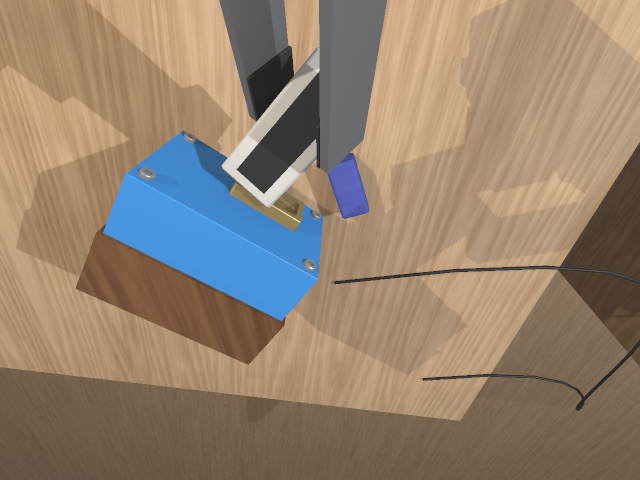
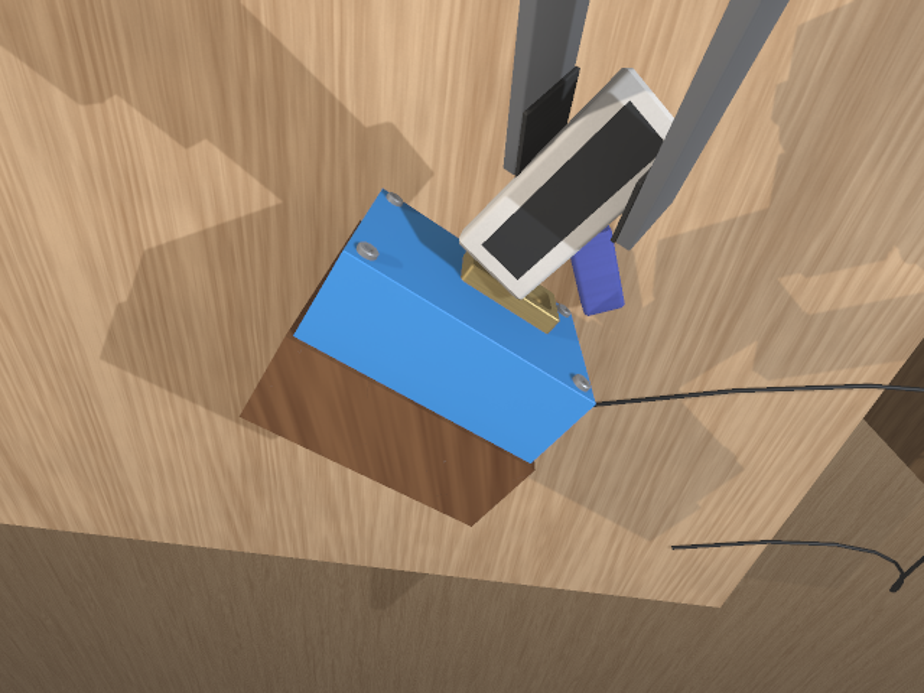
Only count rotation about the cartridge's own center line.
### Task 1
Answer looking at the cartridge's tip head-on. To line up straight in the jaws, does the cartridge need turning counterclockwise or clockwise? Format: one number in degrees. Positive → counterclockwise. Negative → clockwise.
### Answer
+25
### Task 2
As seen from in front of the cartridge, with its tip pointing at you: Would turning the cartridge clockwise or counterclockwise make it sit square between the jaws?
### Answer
counterclockwise
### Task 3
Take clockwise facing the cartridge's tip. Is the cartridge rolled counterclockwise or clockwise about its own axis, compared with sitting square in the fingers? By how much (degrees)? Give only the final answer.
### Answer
clockwise, 25°
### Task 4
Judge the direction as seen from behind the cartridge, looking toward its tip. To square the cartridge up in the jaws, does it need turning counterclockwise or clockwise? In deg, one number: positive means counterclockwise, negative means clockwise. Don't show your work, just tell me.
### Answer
-25
